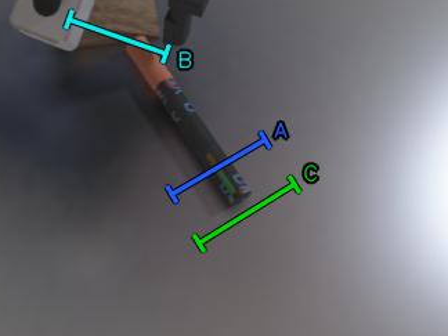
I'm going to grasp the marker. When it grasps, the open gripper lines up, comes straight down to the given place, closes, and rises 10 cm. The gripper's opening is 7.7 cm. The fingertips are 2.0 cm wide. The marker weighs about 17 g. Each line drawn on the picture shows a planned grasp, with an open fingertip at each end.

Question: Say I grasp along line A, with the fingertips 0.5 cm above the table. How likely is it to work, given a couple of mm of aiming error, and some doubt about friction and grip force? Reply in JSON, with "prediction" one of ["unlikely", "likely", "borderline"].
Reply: {"prediction": "likely"}
